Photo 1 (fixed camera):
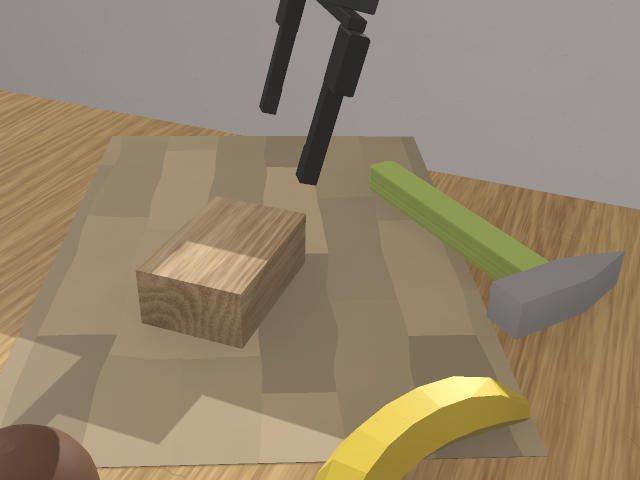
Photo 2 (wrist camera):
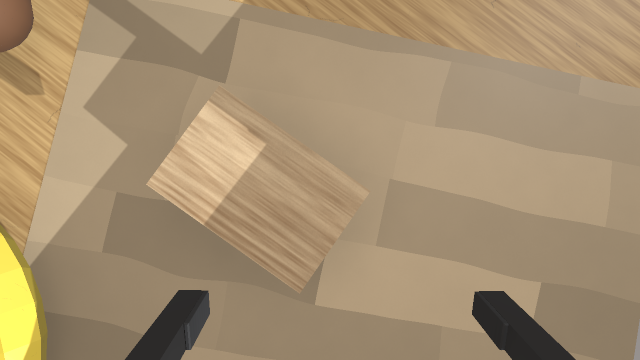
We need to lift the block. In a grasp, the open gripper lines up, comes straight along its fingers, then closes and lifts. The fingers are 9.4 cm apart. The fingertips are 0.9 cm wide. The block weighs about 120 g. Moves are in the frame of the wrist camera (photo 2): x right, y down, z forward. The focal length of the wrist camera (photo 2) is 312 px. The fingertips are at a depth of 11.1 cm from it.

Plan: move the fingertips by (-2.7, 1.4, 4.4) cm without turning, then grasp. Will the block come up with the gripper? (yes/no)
no
